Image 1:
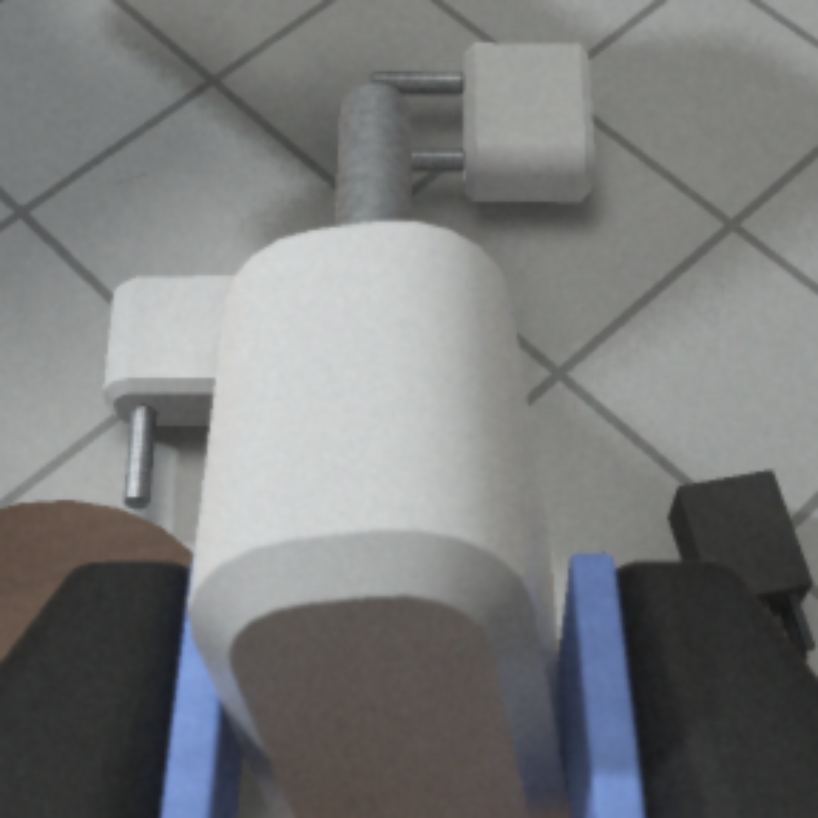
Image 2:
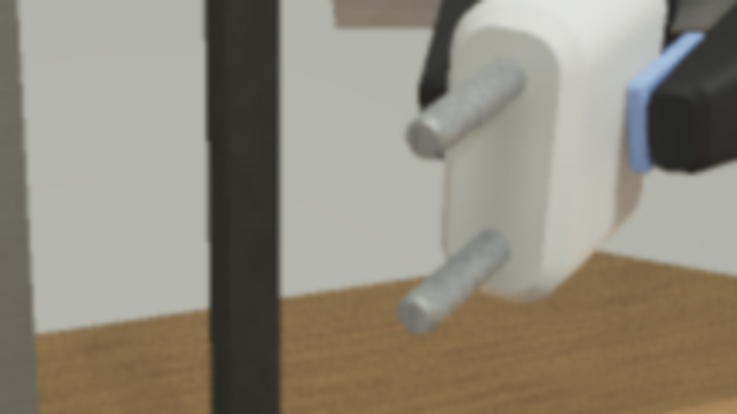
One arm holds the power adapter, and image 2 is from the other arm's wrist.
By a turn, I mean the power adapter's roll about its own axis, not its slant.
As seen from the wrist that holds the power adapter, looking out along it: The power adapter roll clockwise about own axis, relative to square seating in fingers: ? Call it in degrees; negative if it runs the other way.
-10
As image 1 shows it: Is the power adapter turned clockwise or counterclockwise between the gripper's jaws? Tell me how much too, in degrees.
counterclockwise, 10°
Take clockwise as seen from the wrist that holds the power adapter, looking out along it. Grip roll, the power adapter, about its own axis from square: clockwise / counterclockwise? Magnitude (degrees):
counterclockwise, 10°
